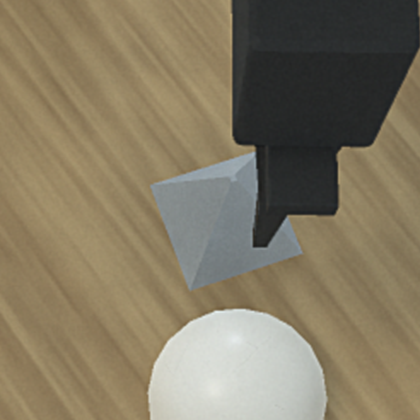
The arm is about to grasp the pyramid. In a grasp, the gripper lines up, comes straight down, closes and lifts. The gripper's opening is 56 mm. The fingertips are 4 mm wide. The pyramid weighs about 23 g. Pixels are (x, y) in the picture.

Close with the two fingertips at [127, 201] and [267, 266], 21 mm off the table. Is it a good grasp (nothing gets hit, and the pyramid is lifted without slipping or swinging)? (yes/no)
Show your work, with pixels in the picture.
Way in: clear.
Between the pads: nothing. They close 3 mm to the side of it.
Answer: no
